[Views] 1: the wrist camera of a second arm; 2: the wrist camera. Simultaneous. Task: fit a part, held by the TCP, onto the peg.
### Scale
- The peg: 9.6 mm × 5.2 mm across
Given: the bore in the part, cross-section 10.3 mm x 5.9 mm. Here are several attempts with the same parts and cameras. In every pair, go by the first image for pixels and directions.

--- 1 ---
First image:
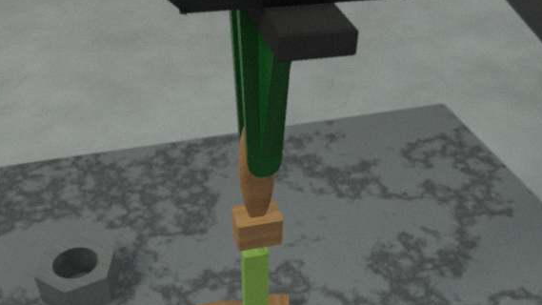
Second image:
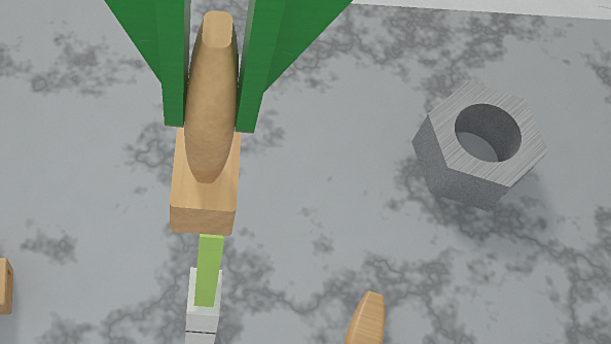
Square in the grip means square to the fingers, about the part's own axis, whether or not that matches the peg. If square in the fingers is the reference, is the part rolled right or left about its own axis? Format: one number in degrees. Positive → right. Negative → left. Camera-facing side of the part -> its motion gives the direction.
0

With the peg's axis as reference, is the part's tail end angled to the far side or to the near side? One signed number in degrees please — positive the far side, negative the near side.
0

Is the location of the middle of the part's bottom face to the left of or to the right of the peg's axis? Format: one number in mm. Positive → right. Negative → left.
0.6

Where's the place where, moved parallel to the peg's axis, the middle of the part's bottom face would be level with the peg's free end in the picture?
(256, 253)

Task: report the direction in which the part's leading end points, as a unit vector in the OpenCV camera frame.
[-0.04, 0.76, 0.65]

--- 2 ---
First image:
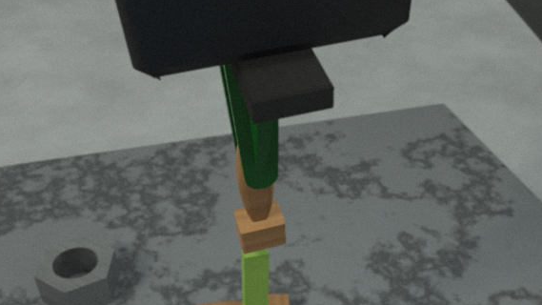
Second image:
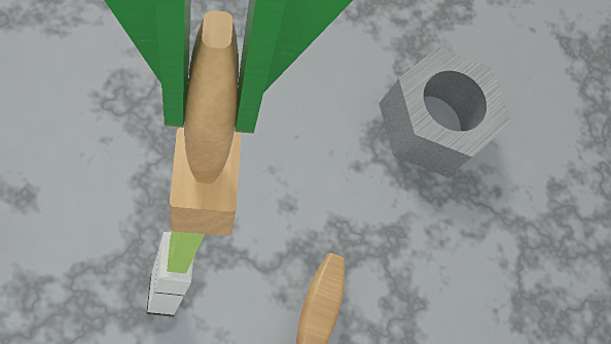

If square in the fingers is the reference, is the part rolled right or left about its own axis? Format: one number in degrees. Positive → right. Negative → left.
0

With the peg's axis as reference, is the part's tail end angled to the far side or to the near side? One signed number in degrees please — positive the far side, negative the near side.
-7

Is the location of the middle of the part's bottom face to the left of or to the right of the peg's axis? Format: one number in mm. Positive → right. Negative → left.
2.3

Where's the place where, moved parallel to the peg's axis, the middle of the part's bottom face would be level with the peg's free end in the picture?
(261, 248)

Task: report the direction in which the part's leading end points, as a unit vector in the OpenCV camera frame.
[0.03, 0.66, 0.75]

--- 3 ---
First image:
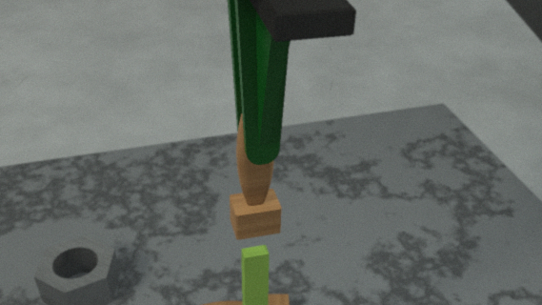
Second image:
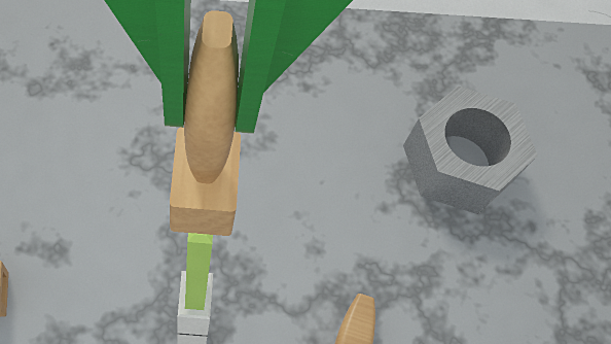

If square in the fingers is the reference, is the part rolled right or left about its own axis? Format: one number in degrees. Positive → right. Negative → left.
0

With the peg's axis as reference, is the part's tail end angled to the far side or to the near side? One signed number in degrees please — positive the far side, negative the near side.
0

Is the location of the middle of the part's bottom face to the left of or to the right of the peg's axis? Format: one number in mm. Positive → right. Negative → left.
0.0

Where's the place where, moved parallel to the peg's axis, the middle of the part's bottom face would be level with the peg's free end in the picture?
(255, 248)

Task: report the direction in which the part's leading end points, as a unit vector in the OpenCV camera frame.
[-0.04, 0.76, 0.65]

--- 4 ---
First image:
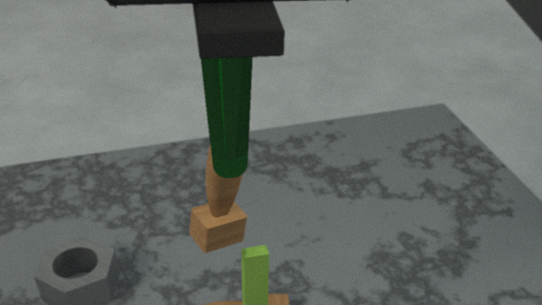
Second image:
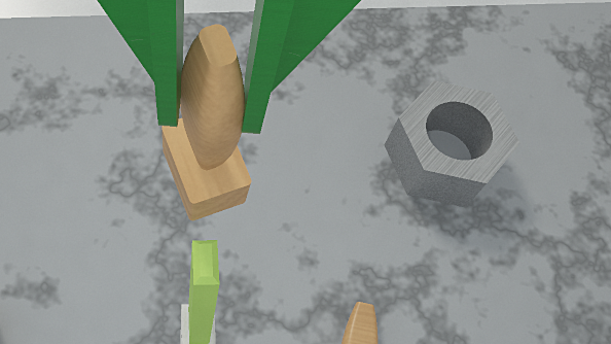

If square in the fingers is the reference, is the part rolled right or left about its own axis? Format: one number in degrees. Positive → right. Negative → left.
25

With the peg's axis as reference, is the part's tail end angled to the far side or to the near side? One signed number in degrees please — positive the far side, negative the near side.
1

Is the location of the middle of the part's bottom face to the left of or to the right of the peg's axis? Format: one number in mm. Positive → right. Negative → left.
-14.1

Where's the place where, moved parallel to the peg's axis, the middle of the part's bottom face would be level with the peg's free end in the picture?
(217, 255)

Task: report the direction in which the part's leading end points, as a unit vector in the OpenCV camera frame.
[-0.17, 0.77, 0.62]

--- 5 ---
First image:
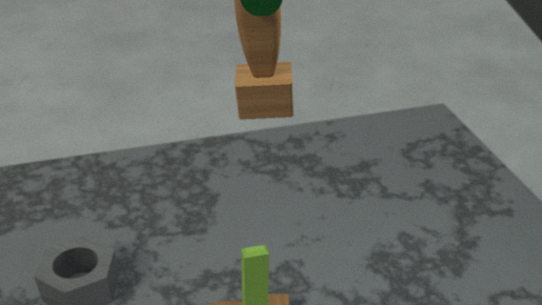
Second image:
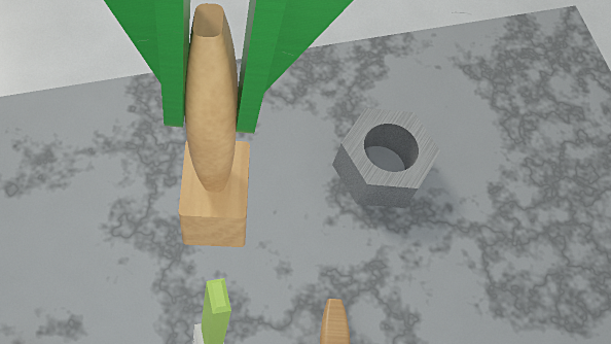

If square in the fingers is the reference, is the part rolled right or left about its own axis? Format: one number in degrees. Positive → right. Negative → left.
0

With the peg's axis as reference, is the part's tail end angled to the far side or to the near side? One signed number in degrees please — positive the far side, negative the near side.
-4

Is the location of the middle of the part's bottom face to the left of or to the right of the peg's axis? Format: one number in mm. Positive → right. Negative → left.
3.4

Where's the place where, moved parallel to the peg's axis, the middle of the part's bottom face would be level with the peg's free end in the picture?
(264, 255)

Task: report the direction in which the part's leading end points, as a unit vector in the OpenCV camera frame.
[0.04, 0.70, 0.71]
